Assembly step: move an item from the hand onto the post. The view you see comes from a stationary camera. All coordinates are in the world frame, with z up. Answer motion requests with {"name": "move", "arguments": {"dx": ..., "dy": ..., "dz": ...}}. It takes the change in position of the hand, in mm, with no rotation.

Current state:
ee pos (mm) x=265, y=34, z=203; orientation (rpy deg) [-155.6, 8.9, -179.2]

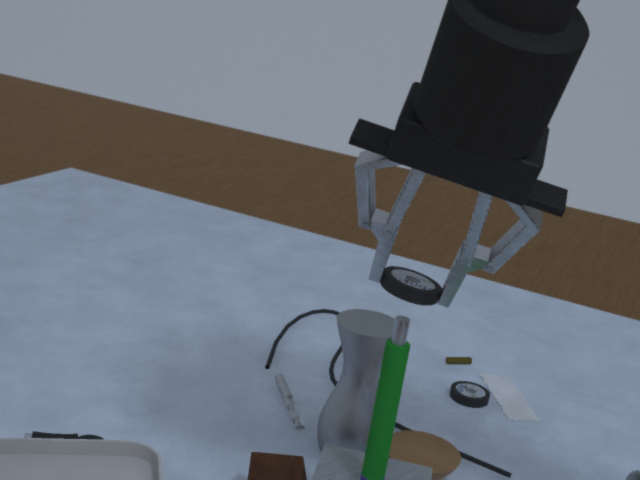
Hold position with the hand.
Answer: {"name": "move", "arguments": {"dx": 0, "dy": 0, "dz": 0}}
